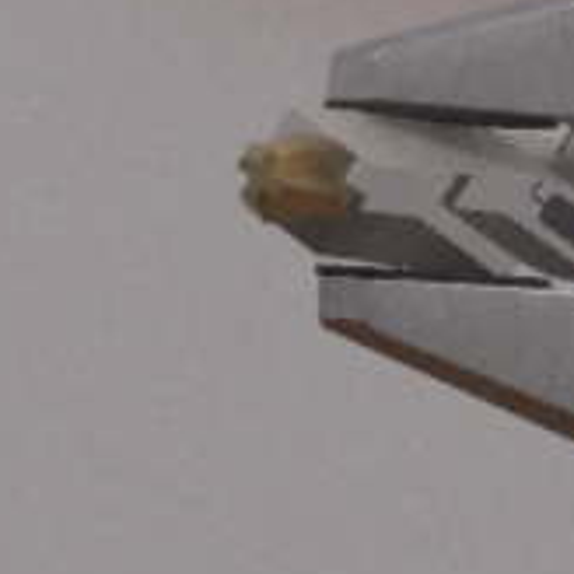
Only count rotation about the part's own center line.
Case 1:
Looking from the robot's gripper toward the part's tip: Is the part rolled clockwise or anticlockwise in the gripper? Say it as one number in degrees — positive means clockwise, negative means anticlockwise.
-31

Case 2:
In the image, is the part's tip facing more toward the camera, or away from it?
toward

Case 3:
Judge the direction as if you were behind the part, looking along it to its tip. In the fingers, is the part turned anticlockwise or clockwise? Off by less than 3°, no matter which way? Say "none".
anticlockwise
